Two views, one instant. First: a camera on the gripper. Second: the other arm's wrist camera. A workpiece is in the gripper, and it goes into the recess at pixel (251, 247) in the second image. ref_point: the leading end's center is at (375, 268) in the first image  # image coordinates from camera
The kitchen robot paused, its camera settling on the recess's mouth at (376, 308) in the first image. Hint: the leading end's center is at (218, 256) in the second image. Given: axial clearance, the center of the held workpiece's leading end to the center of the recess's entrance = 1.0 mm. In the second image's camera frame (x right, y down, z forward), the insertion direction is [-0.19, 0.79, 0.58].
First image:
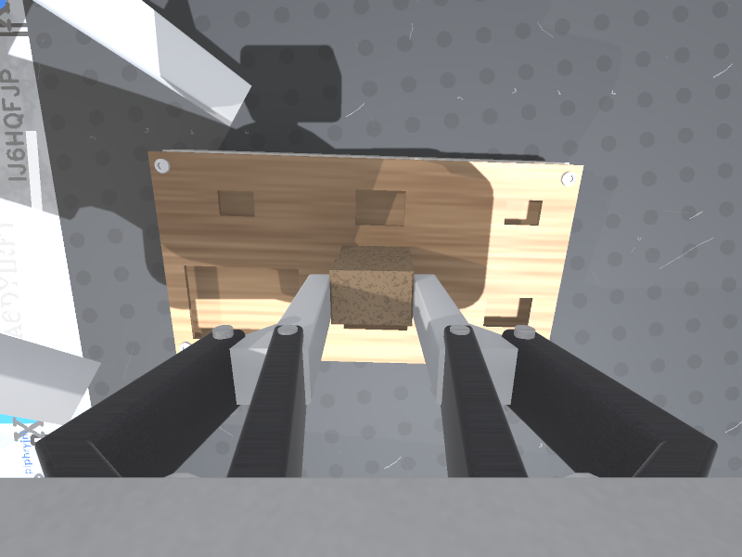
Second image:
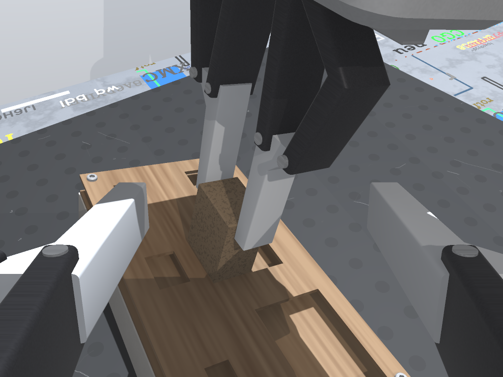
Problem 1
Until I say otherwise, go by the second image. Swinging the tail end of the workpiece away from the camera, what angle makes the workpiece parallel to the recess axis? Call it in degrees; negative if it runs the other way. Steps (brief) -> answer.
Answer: If it were straight, the workpiece would be seen about 46° from end-on
It's seen about 43° from end-on
Its tail end leans 46 - 43 = 3° toward the camera, so its leading end points away from the camera
Answer: 3
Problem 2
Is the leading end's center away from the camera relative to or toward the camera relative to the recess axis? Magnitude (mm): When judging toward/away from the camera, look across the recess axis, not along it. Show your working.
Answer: The second image: leading end at (218, 256), recess at (251, 247)
The first image: leading end at (375, 268), recess at (376, 308)
Let g be the gap along the axis, d the offset away from the second image's camera, and s the offset to the right in the second image
s ≈ -15.1 mm
In the second image it looks -8.2 mm out along the axis: 0.74 g + 0.67 d + 0.03 s = -8.2
In the first image it looks 0.6 mm across the axis (right is positive): 0.75 d - 0.66 s = 0.6
Solving: g = 0.8 mm, d = -12.5 mm
Answer: Toward, 12.5 mm
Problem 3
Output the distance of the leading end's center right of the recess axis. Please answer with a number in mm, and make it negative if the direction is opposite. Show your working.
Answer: Leading end at (218, 256), recess at (251, 247)
Gap along the axis ≈ 1.0 mm
Pushed straight in, it lands at (218, 257)
Its miss has a component of 30.0 px left
Scale that way ≈ 1.98 px/mm
Offset = 30.0 / 1.98 = 15.2 mm
Answer: -15.2
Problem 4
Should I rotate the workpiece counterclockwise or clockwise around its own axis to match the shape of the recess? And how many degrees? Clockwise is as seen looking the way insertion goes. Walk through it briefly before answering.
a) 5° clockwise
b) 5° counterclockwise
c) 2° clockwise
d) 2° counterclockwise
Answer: Across its leading end, its midline runs from (200, 261) to (235, 251)
Matched to the recess, that would run from (200, 260) to (235, 252)
So it's rolled about 2° counterclockwise
Answer: c
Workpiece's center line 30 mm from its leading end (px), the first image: (372, 291)
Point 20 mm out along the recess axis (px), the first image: (377, 327)
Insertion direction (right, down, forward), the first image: [0.00, -0.31, 0.95]
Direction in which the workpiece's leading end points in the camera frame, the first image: [0.06, -0.32, 0.95]
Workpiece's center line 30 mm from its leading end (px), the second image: (230, 212)
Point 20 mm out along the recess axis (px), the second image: (259, 218)
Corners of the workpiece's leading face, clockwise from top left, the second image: (188, 241), (222, 232), (248, 272), (213, 282)
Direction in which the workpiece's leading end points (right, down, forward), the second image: [-0.23, 0.76, 0.61]
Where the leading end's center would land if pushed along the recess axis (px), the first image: (375, 267)
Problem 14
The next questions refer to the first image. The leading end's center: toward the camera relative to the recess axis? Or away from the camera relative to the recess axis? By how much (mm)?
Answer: Toward, 19.7 mm
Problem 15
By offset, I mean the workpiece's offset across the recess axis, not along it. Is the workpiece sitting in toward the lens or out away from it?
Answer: in
